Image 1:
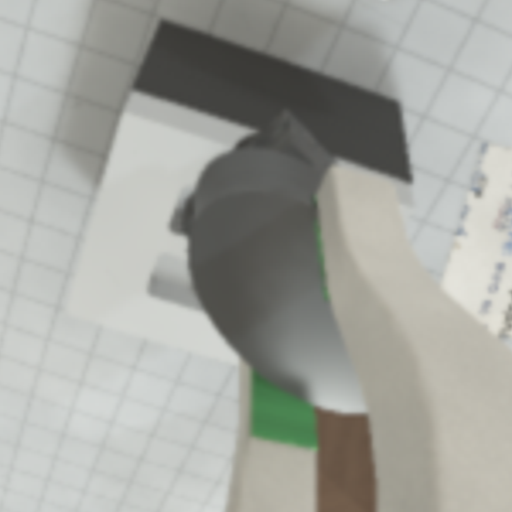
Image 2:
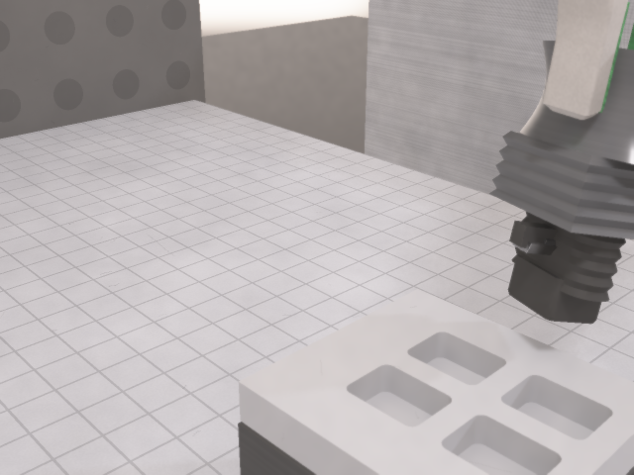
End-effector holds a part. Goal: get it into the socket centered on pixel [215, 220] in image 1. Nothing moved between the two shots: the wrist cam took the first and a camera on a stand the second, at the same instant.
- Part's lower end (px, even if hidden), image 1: (288, 181)
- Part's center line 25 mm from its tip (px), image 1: (294, 215)
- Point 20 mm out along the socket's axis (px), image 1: (207, 263)
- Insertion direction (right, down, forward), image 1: [0.07, -0.58, 0.81]
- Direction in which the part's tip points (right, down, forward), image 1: [-0.01, -0.38, 0.93]
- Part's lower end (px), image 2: (549, 308)
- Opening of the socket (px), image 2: (456, 357)
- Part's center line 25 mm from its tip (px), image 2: (572, 224)
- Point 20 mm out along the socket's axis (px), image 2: (462, 294)
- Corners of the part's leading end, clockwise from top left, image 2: (506, 292), (551, 296), (596, 324), (547, 321)
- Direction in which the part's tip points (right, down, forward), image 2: [-0.18, 0.95, 0.24]
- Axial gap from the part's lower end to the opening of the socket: 10.6 mm
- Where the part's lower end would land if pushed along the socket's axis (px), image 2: (545, 339)
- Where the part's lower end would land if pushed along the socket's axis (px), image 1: (290, 159)
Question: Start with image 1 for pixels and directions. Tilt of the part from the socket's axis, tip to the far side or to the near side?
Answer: Far side
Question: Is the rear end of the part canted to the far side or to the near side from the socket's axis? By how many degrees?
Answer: 14° to the near side
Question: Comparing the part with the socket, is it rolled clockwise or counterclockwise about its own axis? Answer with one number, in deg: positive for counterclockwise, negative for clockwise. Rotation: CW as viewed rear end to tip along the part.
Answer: -28
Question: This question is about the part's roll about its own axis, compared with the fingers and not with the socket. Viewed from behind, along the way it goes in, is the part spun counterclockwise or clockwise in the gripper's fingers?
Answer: clockwise
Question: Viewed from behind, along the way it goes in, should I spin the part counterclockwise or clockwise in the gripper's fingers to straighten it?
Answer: counterclockwise
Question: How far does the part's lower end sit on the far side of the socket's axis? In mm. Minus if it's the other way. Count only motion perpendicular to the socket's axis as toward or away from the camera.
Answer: -22.6
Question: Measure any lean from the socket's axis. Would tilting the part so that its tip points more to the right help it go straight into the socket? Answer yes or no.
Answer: yes
